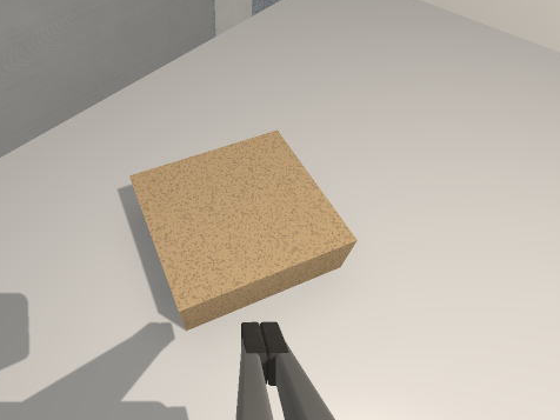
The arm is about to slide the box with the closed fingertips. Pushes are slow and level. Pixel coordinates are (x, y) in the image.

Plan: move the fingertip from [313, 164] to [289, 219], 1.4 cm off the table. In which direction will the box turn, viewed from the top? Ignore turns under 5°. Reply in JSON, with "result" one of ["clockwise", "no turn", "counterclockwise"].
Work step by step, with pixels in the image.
In the image, it goes mostly down.
The center of mass is at [235, 221]. Projected to the push's height, it's at [235, 226].
The push's line passes right of the center of mass.
Pushing down, right of the center of mass, turns it clockwise.
Answer: {"result": "clockwise"}
